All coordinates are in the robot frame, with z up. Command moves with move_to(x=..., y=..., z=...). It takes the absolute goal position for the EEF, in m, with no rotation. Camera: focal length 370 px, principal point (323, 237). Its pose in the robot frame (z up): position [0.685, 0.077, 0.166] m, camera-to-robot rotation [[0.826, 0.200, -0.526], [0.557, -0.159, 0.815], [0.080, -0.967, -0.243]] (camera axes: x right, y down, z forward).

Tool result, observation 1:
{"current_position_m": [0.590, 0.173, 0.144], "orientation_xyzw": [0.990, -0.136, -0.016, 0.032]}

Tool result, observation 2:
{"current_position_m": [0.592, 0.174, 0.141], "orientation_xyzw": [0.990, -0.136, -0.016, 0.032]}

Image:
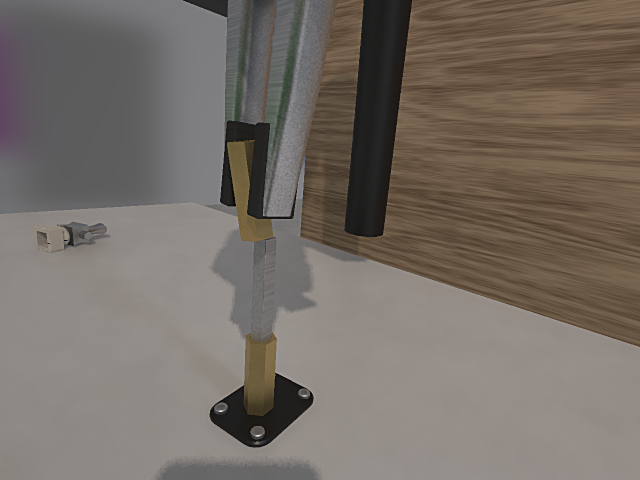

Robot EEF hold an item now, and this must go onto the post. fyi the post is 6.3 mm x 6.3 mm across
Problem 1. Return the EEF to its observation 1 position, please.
move_to(x=0.590, y=0.173, z=0.144)
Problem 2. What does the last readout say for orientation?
[0.990, -0.136, -0.016, 0.032]
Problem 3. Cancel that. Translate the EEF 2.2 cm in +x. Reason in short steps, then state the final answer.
Now at [0.592, 0.174, 0.141]
Move by [0.022, 0.000, 0.000]
x: 0.592 + 0.022 = 0.614
y: 0.174 + 0.000 = 0.174
z: 0.141 + 0.000 = 0.141
Final answer: move_to(x=0.614, y=0.174, z=0.141)
